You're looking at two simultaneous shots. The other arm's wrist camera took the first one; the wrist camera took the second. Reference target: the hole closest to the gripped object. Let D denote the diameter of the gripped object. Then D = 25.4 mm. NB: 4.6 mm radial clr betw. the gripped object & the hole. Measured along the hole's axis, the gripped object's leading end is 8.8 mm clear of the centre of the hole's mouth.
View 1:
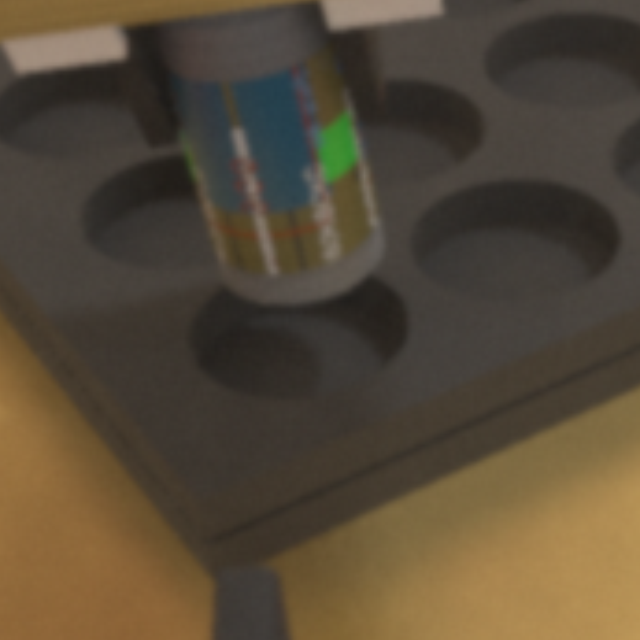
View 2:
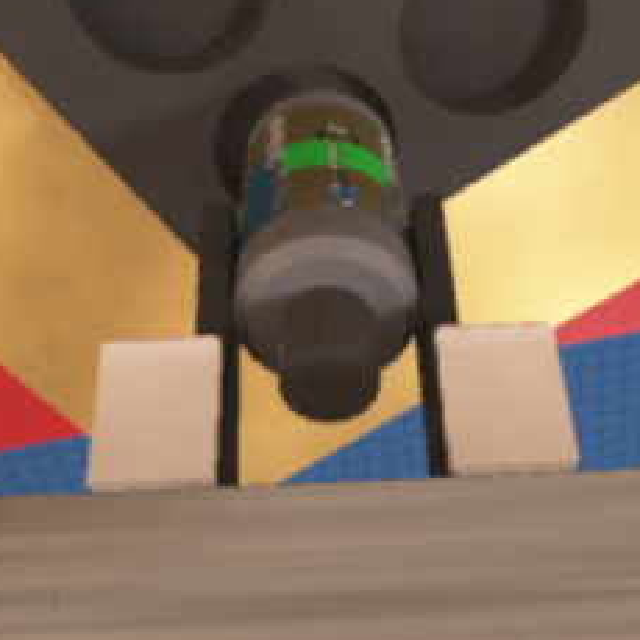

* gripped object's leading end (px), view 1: (305, 265)
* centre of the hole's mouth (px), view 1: (299, 328)
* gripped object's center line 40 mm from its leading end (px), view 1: (247, 27)
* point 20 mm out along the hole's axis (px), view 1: (283, 220)
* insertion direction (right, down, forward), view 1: [0.04, 0.71, 0.71]
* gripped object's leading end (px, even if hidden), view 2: (319, 152)
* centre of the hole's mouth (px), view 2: (306, 149)
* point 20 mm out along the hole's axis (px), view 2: (318, 207)
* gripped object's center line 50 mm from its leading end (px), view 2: (327, 331)
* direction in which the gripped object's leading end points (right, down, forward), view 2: [-0.03, -0.52, 0.86]
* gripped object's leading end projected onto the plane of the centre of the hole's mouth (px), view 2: (314, 129)
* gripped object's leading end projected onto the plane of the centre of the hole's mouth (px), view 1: (311, 311)

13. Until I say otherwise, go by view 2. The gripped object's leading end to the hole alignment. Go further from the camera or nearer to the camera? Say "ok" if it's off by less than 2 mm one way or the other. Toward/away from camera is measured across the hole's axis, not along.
further

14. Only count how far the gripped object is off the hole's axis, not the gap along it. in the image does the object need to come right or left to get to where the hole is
left

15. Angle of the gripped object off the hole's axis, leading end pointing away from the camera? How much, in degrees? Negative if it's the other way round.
2

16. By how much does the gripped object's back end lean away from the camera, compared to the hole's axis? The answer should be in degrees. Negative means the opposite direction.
-2

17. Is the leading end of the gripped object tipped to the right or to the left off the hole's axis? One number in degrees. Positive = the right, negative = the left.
5

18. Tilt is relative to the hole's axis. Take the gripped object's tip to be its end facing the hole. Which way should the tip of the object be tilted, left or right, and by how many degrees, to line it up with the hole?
Left, 5 degrees

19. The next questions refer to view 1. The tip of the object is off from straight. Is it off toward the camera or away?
toward

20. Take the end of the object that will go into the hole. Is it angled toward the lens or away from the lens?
Toward the lens
